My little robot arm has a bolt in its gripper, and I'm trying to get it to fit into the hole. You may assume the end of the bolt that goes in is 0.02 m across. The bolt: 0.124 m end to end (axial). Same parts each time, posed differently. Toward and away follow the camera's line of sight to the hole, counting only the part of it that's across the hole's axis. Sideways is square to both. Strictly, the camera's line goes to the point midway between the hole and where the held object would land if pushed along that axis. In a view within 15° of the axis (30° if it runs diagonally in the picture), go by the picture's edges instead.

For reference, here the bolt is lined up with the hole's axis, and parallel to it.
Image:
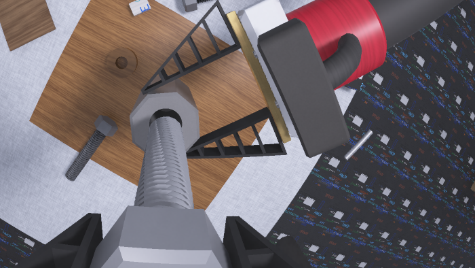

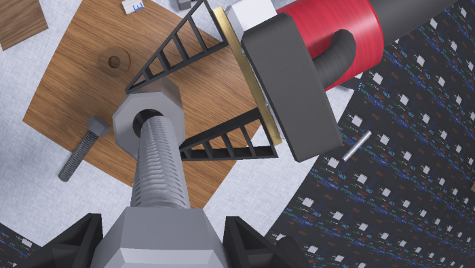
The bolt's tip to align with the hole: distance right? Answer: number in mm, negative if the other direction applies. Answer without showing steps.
-5.5
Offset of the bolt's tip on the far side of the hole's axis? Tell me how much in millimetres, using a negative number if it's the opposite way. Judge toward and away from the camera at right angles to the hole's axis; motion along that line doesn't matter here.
0.5

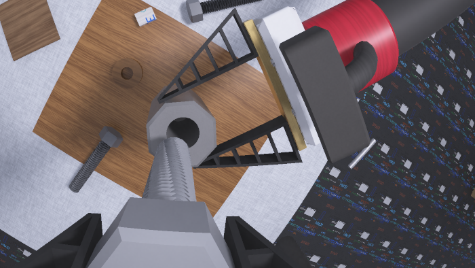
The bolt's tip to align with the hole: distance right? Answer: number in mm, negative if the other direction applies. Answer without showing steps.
7.5
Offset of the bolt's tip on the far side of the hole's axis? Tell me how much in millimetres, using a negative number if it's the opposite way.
7.2

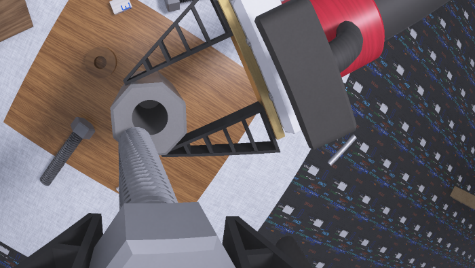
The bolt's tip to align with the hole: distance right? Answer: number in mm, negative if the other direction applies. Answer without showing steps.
8.1
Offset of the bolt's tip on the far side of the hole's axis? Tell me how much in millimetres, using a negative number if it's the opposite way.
15.1

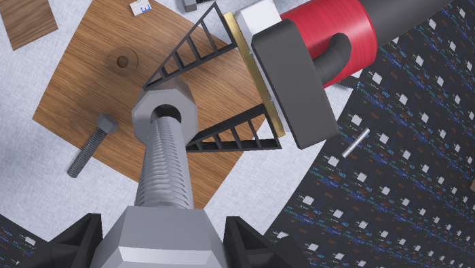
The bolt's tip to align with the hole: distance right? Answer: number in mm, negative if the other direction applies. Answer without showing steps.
-0.2
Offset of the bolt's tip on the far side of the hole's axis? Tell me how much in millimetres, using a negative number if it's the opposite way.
0.1

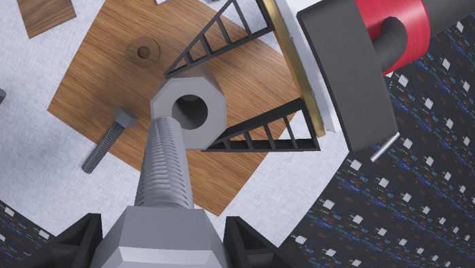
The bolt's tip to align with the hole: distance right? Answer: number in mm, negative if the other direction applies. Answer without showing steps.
11.9
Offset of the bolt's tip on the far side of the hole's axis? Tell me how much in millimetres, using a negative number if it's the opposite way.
13.7

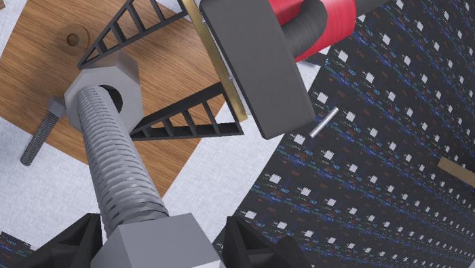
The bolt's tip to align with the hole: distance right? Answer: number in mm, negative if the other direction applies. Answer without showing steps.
5.8

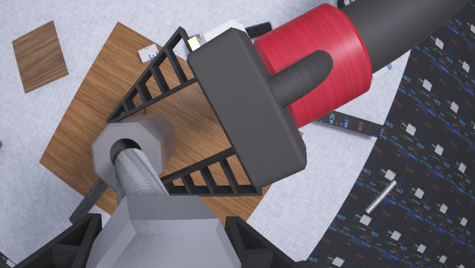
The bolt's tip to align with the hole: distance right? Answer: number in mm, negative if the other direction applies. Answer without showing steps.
-4.7
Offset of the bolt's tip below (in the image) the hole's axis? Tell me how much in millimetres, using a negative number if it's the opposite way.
4.1
